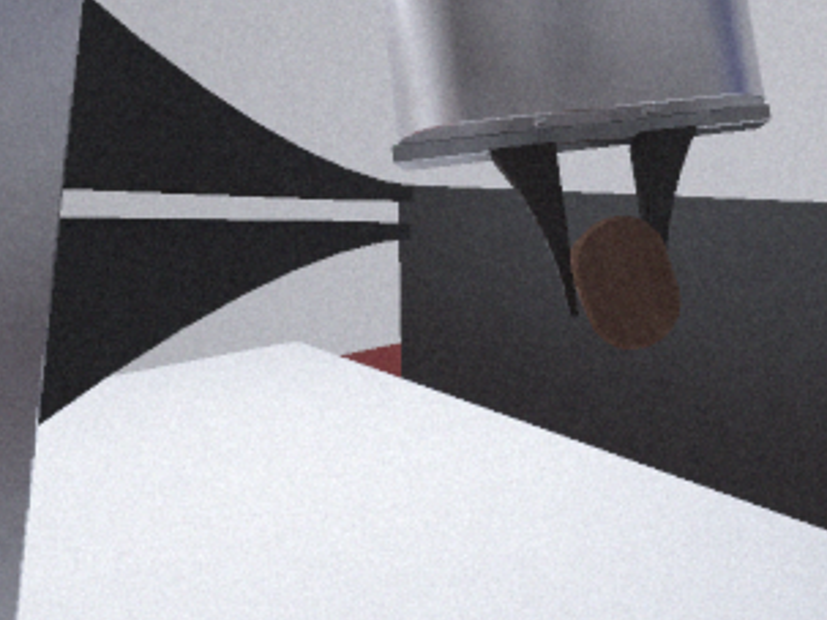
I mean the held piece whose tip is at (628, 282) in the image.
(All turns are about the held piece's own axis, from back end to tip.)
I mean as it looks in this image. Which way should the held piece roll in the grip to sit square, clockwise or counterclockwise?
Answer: clockwise
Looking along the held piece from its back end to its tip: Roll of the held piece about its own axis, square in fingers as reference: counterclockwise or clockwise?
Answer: clockwise
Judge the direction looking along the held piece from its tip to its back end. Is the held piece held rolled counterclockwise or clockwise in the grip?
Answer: counterclockwise
